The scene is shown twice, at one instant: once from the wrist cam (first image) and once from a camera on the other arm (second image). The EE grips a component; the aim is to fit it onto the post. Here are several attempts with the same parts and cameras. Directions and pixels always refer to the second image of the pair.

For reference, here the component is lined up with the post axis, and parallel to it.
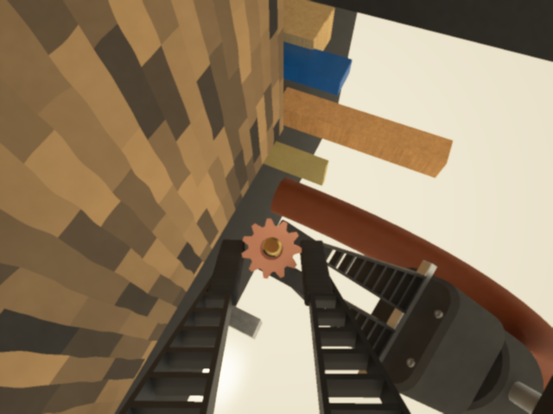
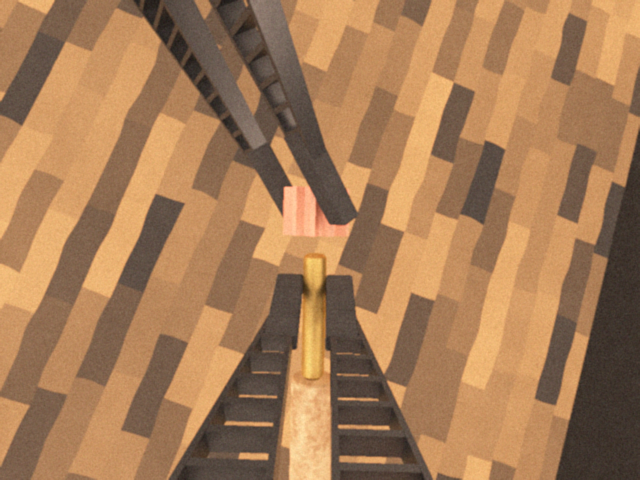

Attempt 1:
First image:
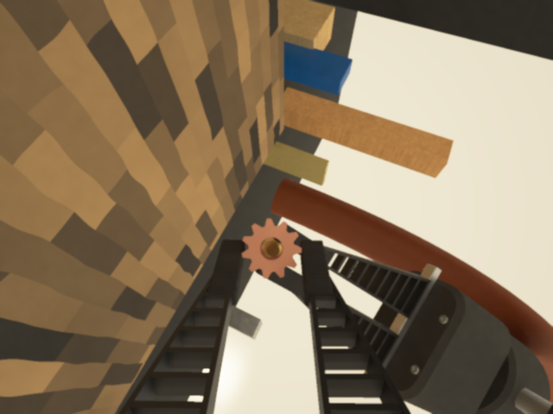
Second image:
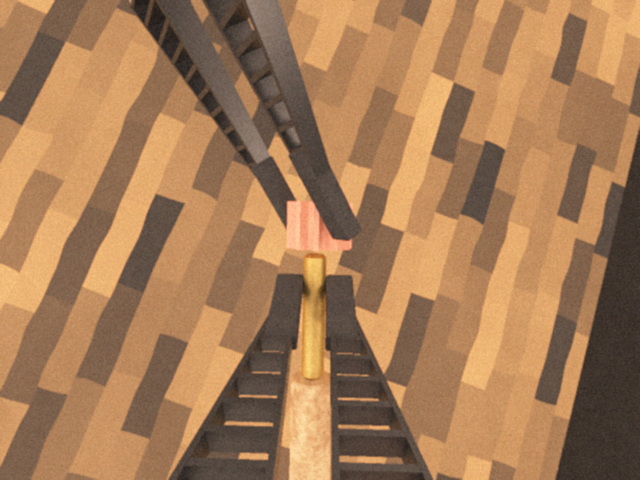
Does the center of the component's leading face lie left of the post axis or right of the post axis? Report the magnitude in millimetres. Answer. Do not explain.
Right, 1.4 mm
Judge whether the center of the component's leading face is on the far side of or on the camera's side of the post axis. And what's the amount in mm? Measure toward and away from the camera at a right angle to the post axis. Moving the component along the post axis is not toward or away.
Far side, 1.2 mm
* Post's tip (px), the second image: (315, 253)
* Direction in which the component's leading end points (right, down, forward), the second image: [-0.02, 1.00, 0.06]

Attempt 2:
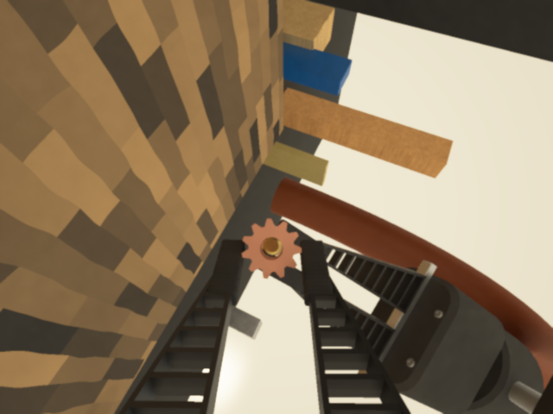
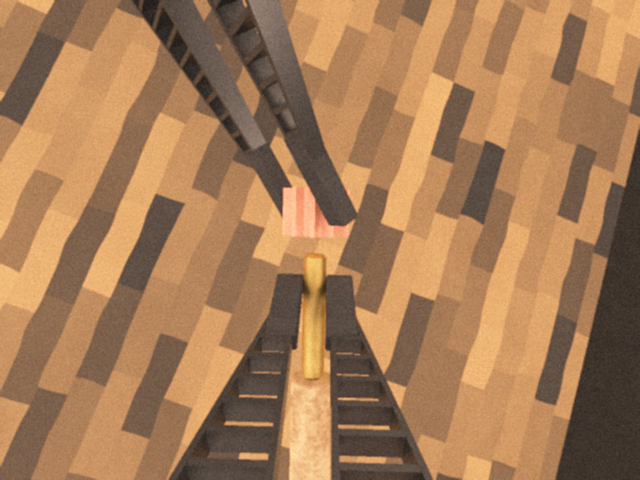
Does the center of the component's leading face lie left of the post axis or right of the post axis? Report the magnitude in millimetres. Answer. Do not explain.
Left, 0.1 mm
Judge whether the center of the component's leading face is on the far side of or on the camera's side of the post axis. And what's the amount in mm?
Camera's side, 0.3 mm
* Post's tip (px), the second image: (315, 253)
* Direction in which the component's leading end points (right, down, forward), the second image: [-0.02, 1.00, 0.06]

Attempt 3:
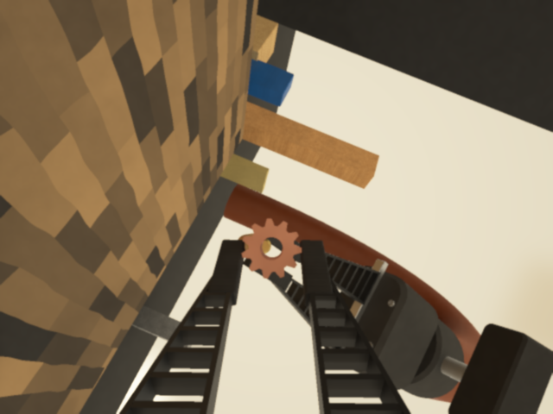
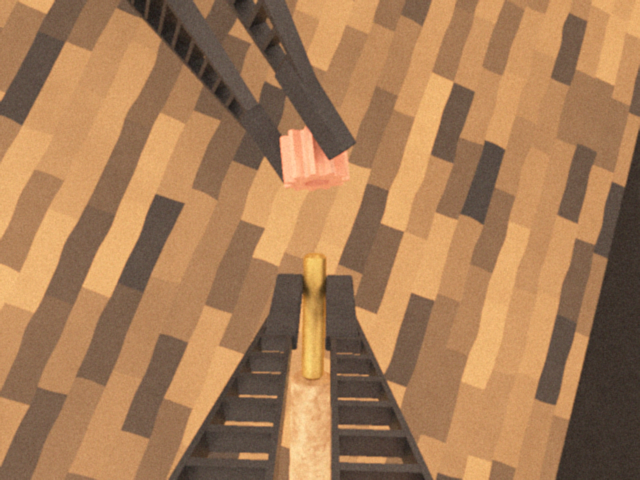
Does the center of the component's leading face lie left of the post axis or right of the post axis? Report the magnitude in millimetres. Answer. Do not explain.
0.0 mm
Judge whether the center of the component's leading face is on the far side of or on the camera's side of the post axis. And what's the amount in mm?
0.0 mm
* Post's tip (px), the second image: (315, 253)
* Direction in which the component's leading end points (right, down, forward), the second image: [0.10, 0.99, -0.10]
